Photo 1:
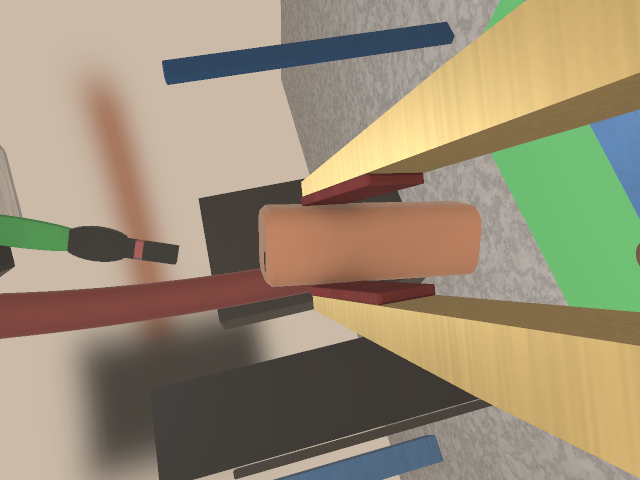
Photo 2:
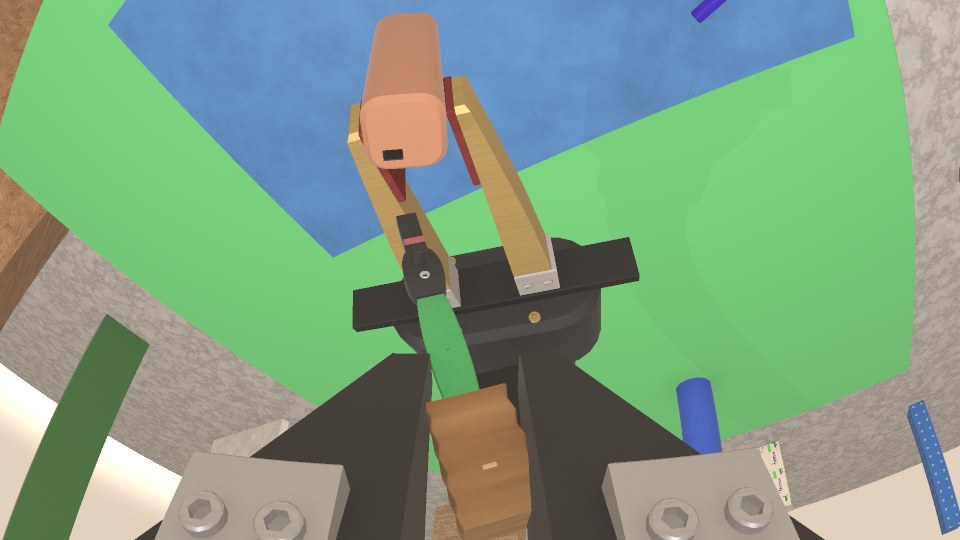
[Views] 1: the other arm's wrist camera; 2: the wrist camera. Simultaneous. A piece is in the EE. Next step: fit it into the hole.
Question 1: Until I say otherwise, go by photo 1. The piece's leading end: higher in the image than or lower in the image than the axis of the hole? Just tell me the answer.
Higher
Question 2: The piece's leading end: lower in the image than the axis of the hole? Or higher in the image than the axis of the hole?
Higher
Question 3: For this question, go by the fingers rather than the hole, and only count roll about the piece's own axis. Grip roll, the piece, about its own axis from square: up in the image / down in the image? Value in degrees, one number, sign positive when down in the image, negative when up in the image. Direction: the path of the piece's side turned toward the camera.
0
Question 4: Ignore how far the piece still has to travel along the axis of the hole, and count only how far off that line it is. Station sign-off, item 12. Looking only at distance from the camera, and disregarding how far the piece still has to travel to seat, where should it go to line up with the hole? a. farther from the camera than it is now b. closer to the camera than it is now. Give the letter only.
a
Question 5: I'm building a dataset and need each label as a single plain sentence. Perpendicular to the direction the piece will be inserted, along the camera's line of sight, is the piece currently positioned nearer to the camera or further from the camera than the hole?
It is positioned nearer to the camera.
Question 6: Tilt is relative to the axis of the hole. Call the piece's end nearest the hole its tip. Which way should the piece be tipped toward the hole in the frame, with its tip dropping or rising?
rising
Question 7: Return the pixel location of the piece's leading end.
[177, 255]
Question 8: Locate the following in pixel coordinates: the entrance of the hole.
[264, 261]
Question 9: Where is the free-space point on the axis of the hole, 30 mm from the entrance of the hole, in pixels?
[138, 267]
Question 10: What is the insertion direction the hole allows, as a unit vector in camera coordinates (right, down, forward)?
[0.98, -0.04, 0.21]
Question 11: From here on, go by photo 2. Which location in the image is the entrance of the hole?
[393, 155]
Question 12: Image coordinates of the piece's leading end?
[406, 218]
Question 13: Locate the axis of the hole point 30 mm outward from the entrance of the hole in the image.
[389, 244]
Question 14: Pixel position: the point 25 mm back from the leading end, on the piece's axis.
[433, 306]
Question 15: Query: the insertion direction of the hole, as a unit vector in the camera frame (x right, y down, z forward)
[-0.10, -0.74, 0.67]
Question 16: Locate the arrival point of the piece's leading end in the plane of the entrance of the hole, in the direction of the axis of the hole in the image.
[406, 160]
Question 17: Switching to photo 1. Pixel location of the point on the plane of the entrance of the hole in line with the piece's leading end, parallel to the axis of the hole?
[265, 251]
